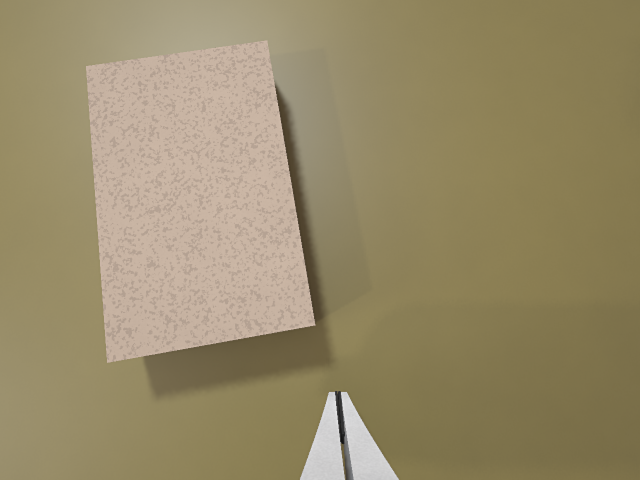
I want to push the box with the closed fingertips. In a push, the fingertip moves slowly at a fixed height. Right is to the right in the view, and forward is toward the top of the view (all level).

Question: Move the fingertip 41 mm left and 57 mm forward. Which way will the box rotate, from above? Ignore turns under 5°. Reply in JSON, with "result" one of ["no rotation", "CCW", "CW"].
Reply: {"result": "no rotation"}

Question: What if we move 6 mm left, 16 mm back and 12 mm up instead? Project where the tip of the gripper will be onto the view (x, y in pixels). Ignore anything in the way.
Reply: (323, 449)

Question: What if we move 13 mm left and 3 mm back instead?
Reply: (305, 404)

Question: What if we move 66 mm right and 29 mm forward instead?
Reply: (494, 321)

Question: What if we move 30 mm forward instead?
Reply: (337, 318)

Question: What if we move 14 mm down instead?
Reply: (335, 389)

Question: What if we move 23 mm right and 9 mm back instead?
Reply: (395, 418)
